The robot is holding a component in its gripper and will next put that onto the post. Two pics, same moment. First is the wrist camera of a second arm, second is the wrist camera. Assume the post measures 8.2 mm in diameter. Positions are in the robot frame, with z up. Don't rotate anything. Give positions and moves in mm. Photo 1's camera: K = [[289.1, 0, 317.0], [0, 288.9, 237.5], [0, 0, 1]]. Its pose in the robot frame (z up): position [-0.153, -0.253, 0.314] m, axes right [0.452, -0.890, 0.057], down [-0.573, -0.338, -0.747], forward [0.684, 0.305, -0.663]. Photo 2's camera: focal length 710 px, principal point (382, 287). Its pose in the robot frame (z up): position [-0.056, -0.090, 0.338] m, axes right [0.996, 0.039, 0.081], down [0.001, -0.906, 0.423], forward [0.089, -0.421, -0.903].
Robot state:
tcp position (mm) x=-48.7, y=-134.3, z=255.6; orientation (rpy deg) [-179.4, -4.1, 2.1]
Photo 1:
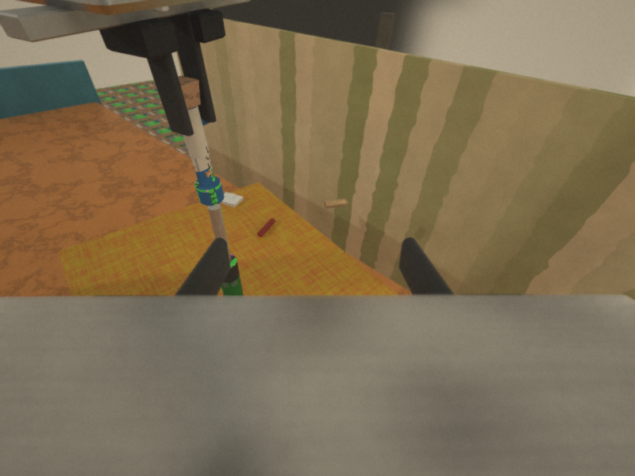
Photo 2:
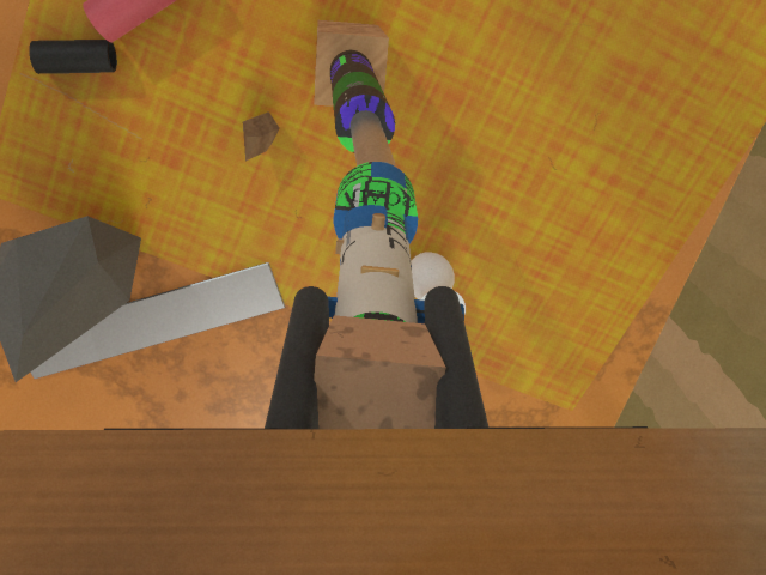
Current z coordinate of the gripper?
255.6 mm
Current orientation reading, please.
[-179.4, -4.1, 2.1]
